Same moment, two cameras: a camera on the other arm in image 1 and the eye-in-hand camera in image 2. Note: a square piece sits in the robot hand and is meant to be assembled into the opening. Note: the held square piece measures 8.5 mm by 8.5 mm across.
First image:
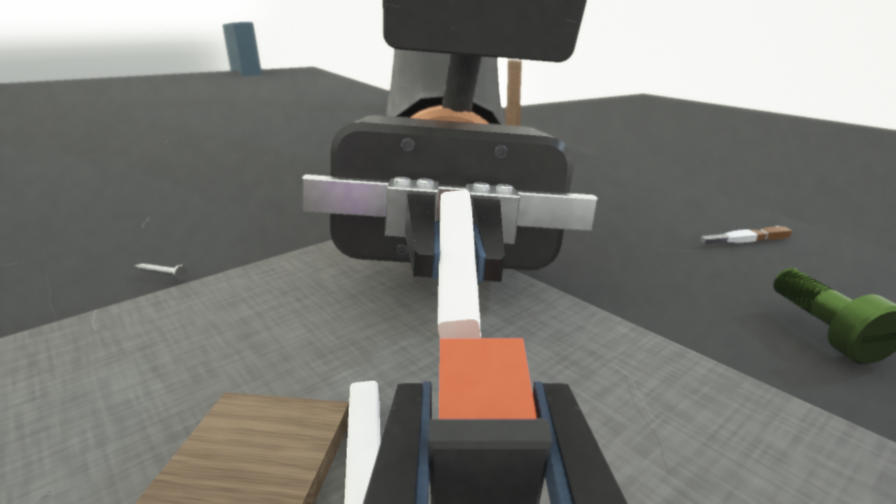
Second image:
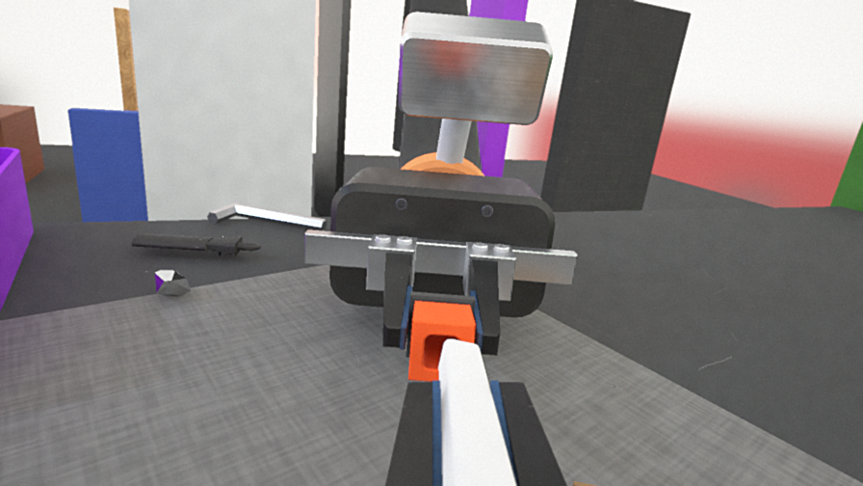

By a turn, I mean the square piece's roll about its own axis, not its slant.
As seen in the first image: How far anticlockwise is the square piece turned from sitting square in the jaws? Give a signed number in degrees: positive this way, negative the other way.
+12
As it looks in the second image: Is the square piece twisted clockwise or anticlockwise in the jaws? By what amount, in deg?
12° clockwise
